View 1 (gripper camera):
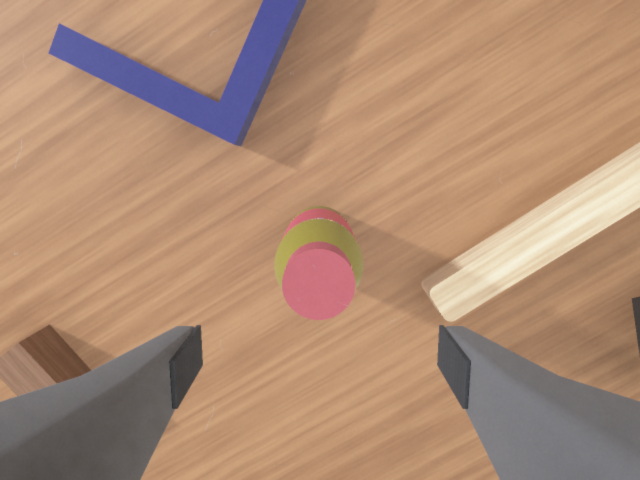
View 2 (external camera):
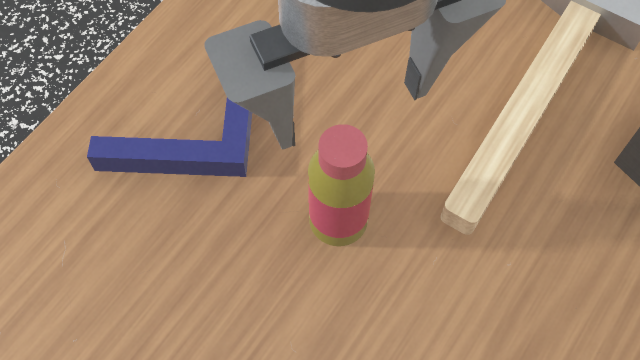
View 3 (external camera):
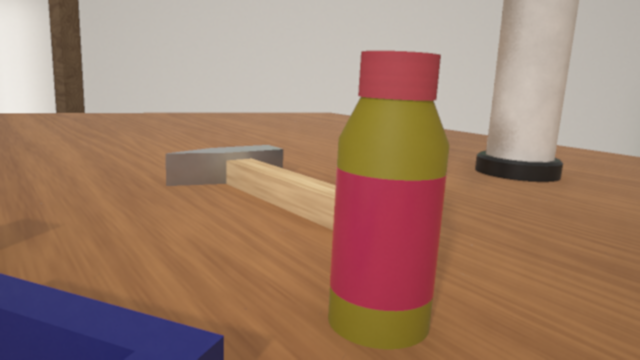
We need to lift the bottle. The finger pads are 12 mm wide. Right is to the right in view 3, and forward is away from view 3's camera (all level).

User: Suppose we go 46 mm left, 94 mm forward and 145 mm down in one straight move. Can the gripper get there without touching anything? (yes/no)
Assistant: no
